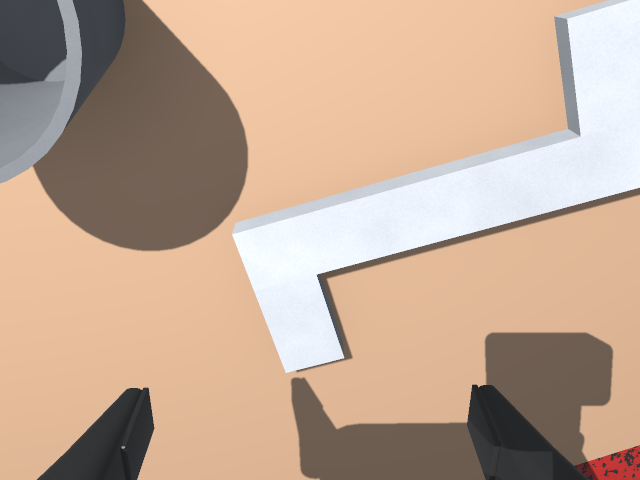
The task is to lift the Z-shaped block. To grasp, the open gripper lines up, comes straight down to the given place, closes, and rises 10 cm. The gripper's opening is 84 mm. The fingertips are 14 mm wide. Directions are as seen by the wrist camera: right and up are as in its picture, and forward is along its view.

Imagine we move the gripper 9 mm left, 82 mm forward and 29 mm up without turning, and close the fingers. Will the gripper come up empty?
Yes.
